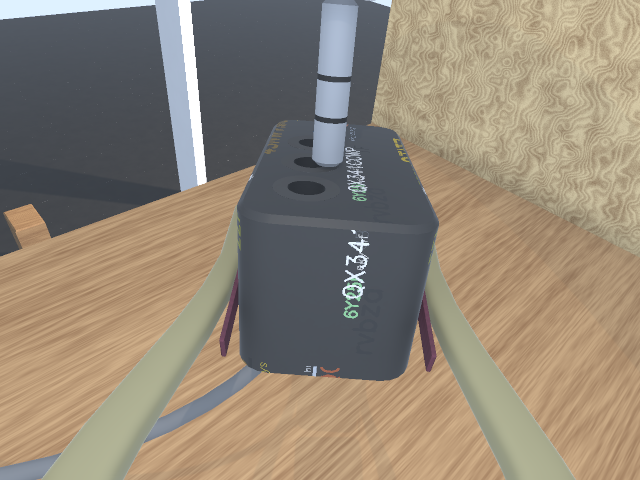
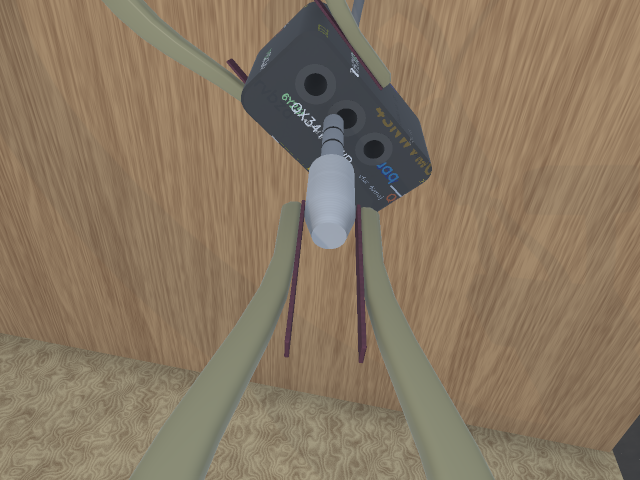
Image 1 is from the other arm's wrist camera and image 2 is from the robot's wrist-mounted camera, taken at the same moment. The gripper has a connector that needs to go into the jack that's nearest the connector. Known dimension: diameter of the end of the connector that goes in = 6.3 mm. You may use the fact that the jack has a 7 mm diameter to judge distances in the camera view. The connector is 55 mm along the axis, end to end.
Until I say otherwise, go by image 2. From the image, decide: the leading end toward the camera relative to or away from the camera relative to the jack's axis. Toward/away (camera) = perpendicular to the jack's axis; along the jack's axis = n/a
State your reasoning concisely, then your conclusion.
Image 2: leading end at (333, 122), jack at (346, 118)
Image 1: leading end at (327, 163), jack at (310, 162)
Let g be the gap along the axis, d the offset away from image 2's camera, and s the offset to the right in image 2
s ≈ -3.9 mm
In image 2 it looks 1.0 mm out along the axis: 0.44 g + 0.9 d + 0.03 s = 1.0
In image 1 it looks 0.0 mm out along the axis: 0.95 g + 0.24 d + 0.22 s = 0.0
Solving: g = 0.7 mm, d = 0.9 mm
=> Away
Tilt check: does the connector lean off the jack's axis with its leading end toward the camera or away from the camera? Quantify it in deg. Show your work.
Leading end at (333, 122)
50 mm back along its center line: (329, 221)
If it were straight, that would be at (329, 221)
The difference has a component of 0.0 px away from the camera
At about 3.35 px/mm, that's 0.0 / 3.35 = 0.0 mm
Its back end leans asin(0.0 / 50) = 0° that way
=> 0°
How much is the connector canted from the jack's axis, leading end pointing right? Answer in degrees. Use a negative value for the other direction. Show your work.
Leading end at (333, 122)
50 mm back along its center line: (329, 221)
If it were straight, that would be at (329, 221)
The difference has a component of 0.0 px right
At about 4.29 px/mm, that's 0.0 / 4.29 = 0.0 mm
Its back end leans asin(0.0 / 50) = 0° that way
=> 0
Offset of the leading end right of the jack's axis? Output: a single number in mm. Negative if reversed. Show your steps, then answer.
Leading end at (333, 122), jack at (346, 118)
Gap along the axis ≈ 0.7 mm
Pushed straight in, it lands at (333, 121)
Its miss has a component of 12.4 px left
Scale that way ≈ 3.16 px/mm
Offset = 12.4 / 3.16 = 3.9 mm
=> -3.9
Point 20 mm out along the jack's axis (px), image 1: (316, 60)
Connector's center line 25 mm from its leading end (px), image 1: (338, 29)
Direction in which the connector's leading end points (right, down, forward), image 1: [-0.07, 0.87, 0.48]
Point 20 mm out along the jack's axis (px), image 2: (346, 150)
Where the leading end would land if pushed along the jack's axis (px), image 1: (326, 166)
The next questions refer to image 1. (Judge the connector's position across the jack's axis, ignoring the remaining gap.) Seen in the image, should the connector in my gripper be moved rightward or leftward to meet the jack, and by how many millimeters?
Leftward, 3.5 mm
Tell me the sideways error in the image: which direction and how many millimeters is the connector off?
Right, 3.5 mm
